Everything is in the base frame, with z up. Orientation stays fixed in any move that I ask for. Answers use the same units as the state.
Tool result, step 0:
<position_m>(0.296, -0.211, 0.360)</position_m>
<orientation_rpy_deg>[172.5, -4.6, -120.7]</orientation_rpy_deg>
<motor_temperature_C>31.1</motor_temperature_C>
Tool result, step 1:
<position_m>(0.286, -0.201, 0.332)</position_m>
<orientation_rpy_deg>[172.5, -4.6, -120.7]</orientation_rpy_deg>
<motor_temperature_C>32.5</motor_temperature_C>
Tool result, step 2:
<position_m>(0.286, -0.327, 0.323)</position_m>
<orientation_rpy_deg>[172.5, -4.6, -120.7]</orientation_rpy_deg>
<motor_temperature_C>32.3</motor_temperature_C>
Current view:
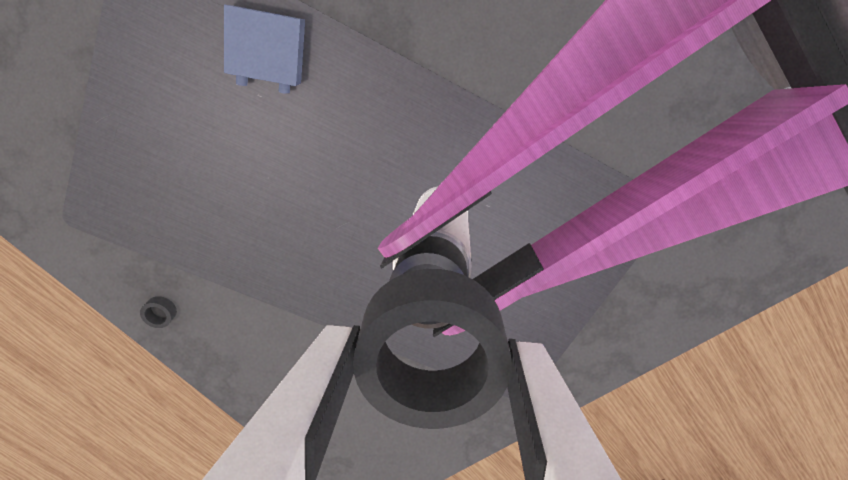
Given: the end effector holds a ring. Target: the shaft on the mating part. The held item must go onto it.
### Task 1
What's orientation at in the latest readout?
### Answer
[172.5, -4.6, -120.7]
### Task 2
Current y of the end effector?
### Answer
-0.327
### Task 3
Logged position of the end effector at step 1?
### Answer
(0.286, -0.201, 0.332)
